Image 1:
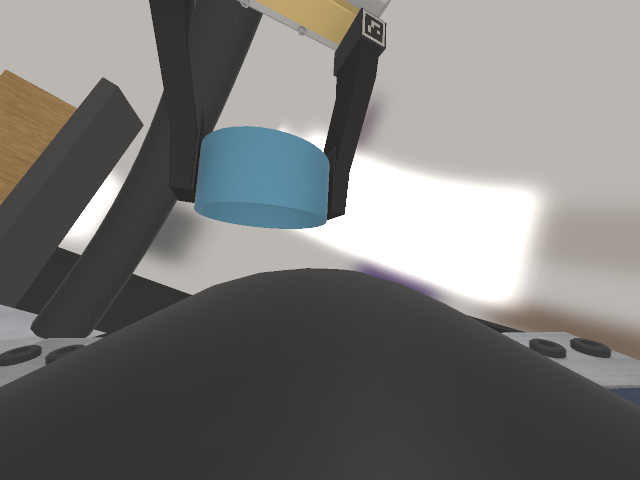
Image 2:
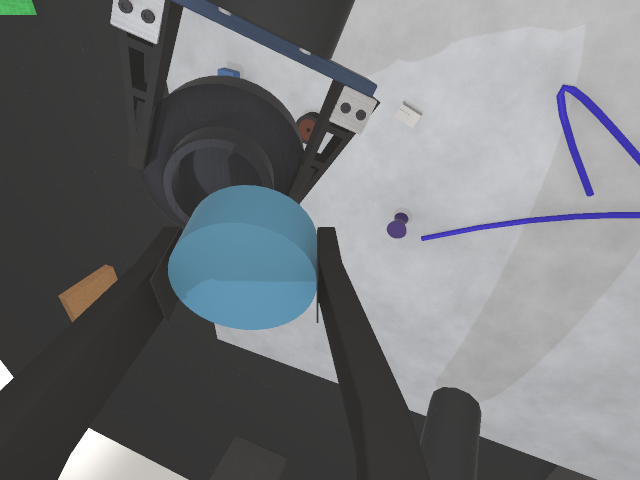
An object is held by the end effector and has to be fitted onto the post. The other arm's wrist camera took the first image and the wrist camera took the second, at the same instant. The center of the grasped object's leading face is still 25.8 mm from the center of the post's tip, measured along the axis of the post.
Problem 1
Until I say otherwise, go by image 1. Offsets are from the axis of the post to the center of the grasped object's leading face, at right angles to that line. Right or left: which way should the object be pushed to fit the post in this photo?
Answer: It should be pushed to the right.

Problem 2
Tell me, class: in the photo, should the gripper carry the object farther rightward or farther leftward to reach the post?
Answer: It should carry it farther rightward.

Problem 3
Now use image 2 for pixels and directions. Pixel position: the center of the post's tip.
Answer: (218, 190)

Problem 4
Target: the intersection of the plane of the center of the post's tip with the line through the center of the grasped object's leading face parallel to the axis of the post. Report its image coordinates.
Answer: (257, 213)

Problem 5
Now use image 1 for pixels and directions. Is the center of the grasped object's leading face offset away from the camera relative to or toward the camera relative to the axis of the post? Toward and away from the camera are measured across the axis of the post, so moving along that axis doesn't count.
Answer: Away

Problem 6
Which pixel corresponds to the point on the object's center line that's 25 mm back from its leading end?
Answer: (268, 167)

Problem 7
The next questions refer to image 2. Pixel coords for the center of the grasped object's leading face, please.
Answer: (254, 241)

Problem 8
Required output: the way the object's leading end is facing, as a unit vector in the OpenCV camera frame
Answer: [-0.01, -0.60, 0.80]

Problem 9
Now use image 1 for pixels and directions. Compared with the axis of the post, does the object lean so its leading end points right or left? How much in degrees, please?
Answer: Left, 4°

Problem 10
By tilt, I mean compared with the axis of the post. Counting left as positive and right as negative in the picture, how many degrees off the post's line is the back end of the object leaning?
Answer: -4°

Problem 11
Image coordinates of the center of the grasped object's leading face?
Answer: (264, 219)

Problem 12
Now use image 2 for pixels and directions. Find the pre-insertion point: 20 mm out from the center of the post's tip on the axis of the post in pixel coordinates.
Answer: (211, 210)

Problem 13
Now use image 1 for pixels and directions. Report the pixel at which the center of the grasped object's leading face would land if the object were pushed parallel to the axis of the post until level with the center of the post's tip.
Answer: (265, 274)

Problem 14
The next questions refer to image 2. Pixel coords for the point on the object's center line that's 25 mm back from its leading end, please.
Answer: (244, 279)

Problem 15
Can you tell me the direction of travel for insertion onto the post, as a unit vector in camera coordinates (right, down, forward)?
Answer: [-0.11, -0.55, 0.83]

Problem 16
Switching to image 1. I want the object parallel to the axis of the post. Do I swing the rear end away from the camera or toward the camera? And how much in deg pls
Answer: Toward, 5°

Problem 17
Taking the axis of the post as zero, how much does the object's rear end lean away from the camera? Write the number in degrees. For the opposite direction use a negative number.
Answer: 5

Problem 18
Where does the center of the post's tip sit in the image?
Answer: (311, 275)

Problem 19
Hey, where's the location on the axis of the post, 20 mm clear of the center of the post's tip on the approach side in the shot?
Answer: (311, 230)
